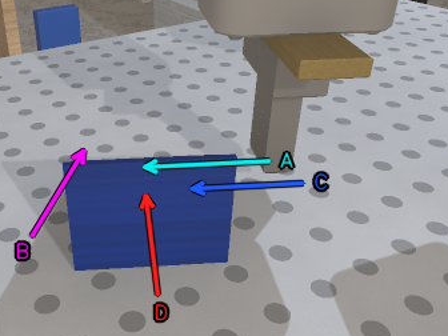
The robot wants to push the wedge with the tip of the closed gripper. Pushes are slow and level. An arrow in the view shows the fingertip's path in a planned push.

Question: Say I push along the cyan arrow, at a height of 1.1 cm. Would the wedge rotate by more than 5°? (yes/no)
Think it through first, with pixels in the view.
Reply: The push goes from [269, 161] to [144, 167].
In the view, it goes mostly left.
The center of mass is at [146, 191]. Projected to the push's height, it's at [146, 200].
The push's line passes above the center of mass.
Pushing left, above the center of mass, turns it counterclockwise.
Answer: yes
